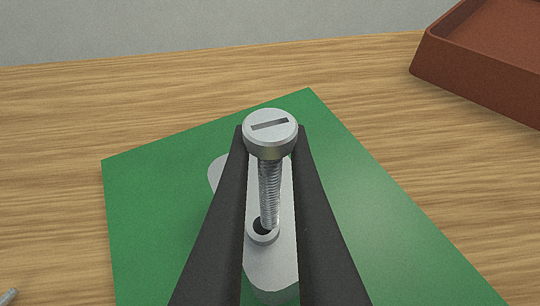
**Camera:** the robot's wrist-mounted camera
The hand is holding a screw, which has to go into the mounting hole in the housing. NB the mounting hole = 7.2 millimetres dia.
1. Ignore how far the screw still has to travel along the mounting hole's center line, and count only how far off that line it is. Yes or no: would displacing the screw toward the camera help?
No
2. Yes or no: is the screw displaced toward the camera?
Yes
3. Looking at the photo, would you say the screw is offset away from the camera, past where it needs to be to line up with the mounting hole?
No
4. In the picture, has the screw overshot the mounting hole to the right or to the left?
It has overshot to the right.
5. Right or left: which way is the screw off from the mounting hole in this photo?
It's off to the right.
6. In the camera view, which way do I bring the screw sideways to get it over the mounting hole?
To the left
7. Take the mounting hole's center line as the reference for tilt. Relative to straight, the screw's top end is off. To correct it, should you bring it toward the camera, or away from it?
toward
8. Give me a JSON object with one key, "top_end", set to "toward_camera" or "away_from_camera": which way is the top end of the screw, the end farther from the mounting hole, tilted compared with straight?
{"top_end": "away_from_camera"}
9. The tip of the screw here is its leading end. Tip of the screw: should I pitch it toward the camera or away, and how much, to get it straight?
Away, 3°
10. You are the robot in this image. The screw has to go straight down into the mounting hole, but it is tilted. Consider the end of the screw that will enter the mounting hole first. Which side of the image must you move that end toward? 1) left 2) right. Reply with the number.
2
